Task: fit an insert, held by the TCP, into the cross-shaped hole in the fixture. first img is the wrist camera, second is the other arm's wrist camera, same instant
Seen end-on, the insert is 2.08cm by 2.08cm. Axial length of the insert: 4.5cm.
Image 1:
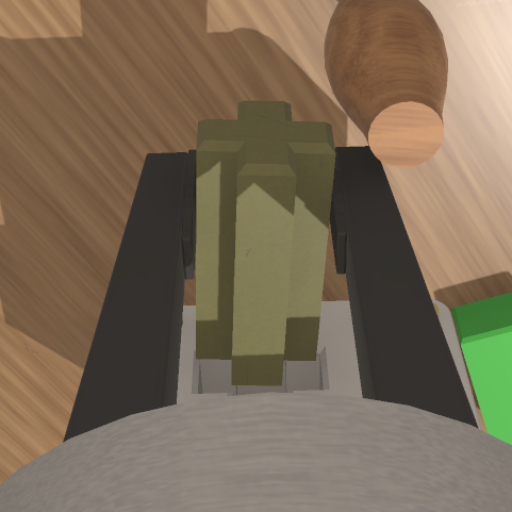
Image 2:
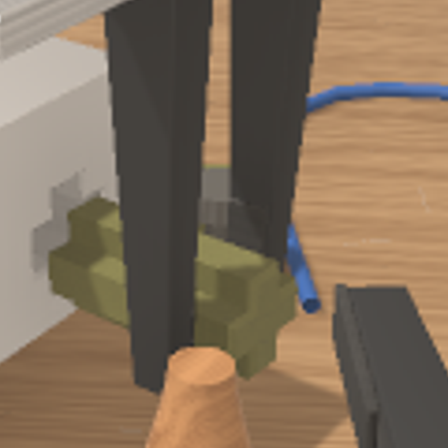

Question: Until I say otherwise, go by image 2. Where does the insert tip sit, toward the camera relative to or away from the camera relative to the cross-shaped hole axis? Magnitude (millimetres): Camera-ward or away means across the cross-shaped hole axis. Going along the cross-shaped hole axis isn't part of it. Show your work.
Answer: Image 2: tip at (80, 249), cross-shaped hole at (71, 232)
Image 1: tip at (255, 347), cross-shaped hole at (260, 369)
Let g be the gap along the axis, d the offset away from image 2's camera, and s the offset downward in image 2
s ≈ 2.5 mm
In image 2 it looks 2.9 mm out along the axis: 0.83 g + 0.55 d = 2.9
In image 1 it looks -0.6 mm across the axis (right is positive): -0.8 d + 0.6 s = -0.6
Solving: g = 1.8 mm, d = 2.6 mm
Final answer: Away, 2.6 mm

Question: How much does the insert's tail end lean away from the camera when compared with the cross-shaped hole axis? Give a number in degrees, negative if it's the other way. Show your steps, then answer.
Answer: If it were straight, the insert would be seen about 57° from end-on
It's seen about 53° from end-on
Its tail end leans 57 - 53 = 4° toward the camera, so its tip points away from the camera
Final answer: -4

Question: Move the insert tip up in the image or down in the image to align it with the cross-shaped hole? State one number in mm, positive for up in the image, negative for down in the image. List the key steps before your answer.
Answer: Tip at (80, 249), cross-shaped hole at (71, 232)
Gap along the axis ≈ 1.7 mm
Pushed straight in, it lands at (73, 247)
Its miss has a component of 12.8 px down in the image
Scale that way ≈ 5.14 px/mm
Offset = 12.8 / 5.14 = 2.5 mm
Final answer: 2.5
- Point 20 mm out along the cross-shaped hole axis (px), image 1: (256, 278)
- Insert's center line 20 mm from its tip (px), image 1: (259, 259)
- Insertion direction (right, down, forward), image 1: [0.03, 0.83, 0.55]
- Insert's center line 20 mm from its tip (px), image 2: (160, 281)
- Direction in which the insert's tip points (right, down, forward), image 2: [-0.77, -0.34, 0.54]
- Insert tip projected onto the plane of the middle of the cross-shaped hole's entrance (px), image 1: (255, 355)

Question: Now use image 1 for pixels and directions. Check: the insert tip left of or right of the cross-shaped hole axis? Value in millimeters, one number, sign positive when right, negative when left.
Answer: -0.6

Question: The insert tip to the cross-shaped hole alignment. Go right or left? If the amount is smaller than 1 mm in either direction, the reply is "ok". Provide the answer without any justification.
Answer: ok

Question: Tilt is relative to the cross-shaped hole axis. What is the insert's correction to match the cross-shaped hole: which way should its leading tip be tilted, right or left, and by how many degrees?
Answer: Right, 4 degrees

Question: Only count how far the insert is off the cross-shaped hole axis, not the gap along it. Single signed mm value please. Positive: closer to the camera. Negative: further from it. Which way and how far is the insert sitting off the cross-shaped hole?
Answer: -3.6

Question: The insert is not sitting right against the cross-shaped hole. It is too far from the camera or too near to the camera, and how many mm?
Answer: Too far from the camera, by 3.6 mm.
